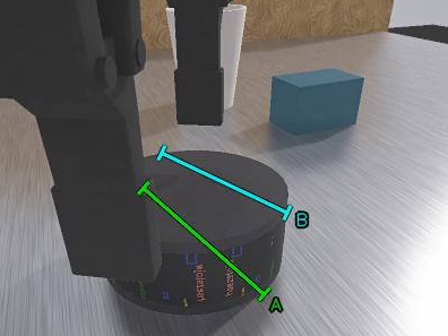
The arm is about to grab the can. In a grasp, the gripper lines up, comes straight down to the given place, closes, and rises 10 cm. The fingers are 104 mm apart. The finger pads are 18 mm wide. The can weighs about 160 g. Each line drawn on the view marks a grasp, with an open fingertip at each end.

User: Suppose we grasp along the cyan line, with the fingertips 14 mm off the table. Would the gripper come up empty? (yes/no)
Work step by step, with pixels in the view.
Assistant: Open fingertips: (161, 153) and (287, 212)
Way in: a finger hits the can at (278, 180).
Answer: yes
